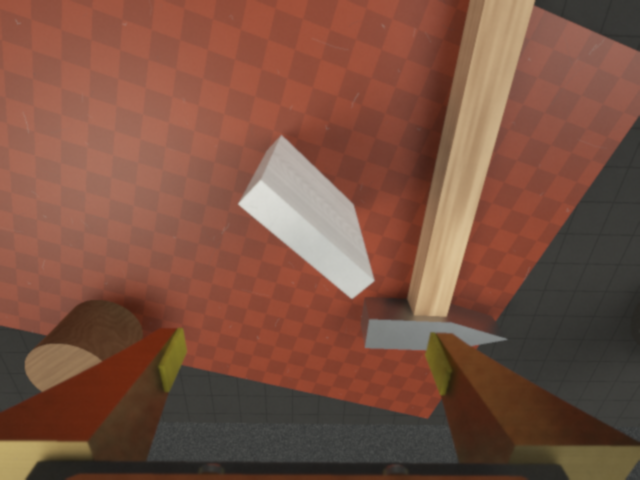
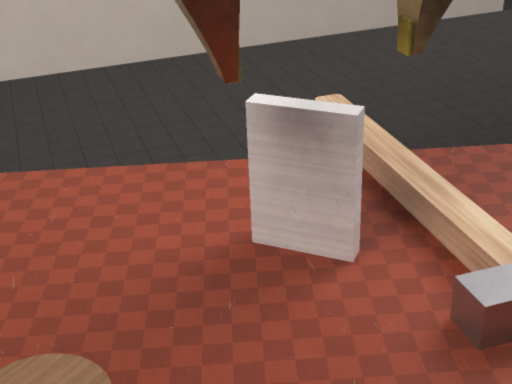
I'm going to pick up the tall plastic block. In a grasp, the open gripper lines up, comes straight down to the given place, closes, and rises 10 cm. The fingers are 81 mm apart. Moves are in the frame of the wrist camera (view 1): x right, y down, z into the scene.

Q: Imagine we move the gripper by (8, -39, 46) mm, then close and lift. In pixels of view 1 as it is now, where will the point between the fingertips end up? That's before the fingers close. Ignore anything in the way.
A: (328, 228)

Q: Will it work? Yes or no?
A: Yes

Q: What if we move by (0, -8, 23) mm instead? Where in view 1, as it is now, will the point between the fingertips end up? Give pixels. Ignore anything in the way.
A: (309, 304)

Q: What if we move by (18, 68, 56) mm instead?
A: (347, 446)
